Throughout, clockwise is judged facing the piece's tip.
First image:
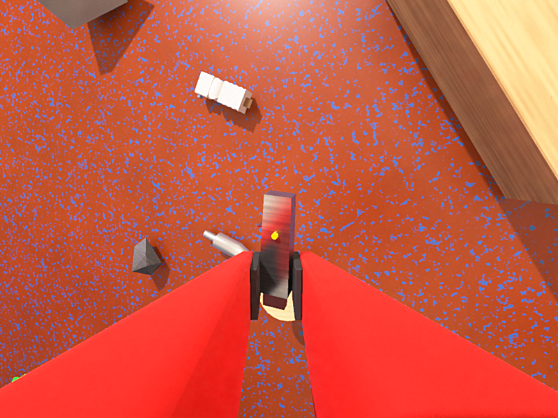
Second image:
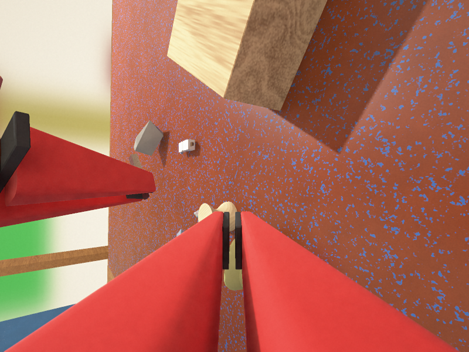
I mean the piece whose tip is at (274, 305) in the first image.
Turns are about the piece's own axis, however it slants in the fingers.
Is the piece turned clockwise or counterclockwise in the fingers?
Counterclockwise

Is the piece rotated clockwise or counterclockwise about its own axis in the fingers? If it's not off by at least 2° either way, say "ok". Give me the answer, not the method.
Counterclockwise

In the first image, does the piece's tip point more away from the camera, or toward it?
Away
